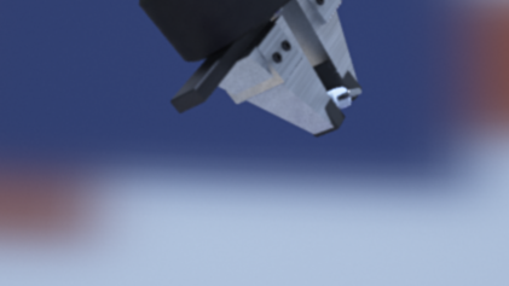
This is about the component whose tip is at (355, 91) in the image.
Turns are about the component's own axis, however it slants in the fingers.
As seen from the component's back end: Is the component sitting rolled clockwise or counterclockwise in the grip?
counterclockwise
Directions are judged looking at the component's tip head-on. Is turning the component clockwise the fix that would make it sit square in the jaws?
no
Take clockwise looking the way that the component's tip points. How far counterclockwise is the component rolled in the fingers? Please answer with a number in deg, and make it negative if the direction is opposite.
28
